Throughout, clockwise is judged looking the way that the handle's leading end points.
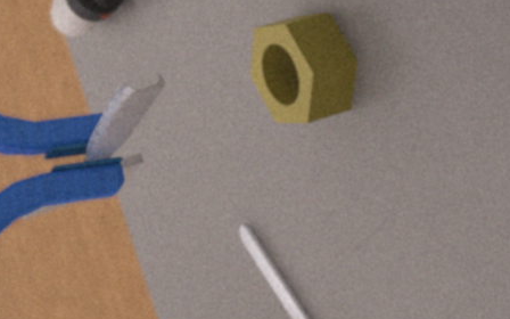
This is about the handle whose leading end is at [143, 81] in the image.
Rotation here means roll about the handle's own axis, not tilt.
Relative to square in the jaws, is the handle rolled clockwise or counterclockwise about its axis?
clockwise
